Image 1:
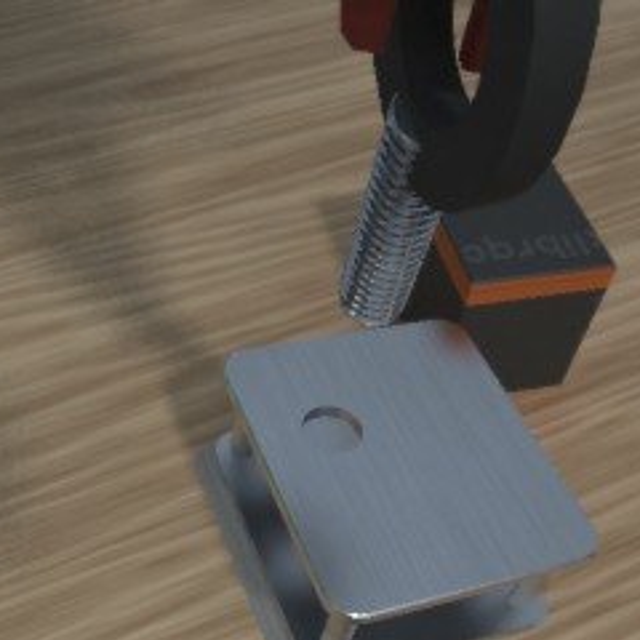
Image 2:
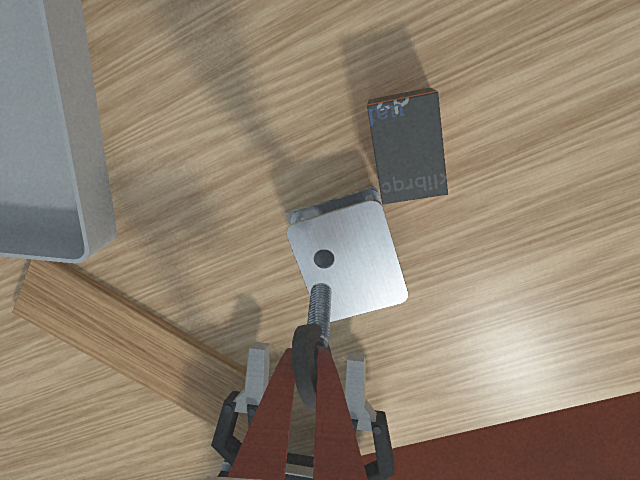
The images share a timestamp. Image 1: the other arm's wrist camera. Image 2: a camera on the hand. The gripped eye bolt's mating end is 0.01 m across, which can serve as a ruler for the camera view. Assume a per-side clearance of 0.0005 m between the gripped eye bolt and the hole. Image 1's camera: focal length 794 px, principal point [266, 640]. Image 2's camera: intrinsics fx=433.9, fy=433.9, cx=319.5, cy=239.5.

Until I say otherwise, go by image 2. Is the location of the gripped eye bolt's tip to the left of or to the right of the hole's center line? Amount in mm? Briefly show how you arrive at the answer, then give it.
Tip at [321, 290], hole at [324, 259]
Gap along the axis ≈ 29.5 mm
Pushed straight in, it lands at [323, 264]
Its miss has a component of 0.0 px right
Scale that way ≈ 1.91 px/mm
Offset = 0.0 / 1.91 = 0.0 mm
Answer: 0.0 mm
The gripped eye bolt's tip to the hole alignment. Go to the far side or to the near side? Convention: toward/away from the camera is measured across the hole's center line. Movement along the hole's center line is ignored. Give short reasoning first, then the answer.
Image 2: tip at [321, 290], hole at [324, 259]
Image 1: tip at [370, 297], hole at [332, 429]
Let g be the gap along the axis, d the offset away from image 2's camera, and s the offset to the right in image 2
s ≈ 0.0 mm
In image 2 it looks 14.5 mm out along the axis: 0.4 g + 0.92 d = 14.5
In image 1 it looks 18.9 mm out along the axis: 0.71 g - 0.69 d + 0.12 s = 18.9
Solving: g = 29.5 mm, d = 2.9 mm
Answer: near side
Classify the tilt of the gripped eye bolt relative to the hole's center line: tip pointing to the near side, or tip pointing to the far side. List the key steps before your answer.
If it were straight, the gripped eye bolt would be seen about 28° from end-on
It's seen about 44° from end-on
Its rear end leans 44 - 28 = 16° to the far side, so its tip points to the near side
Answer: near side
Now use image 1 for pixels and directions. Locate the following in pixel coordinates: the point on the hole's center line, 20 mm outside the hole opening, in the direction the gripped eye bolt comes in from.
[356, 337]
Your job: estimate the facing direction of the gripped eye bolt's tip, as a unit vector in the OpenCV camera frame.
[-0.09, 0.21, 0.97]
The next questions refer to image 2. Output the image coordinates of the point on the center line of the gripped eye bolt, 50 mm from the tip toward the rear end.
[312, 384]
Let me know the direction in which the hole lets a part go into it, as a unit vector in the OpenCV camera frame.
[0.04, -0.36, 0.93]
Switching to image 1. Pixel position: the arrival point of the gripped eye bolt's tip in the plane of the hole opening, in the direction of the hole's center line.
[332, 441]
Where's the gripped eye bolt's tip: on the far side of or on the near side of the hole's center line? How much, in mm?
near side, 2.9 mm
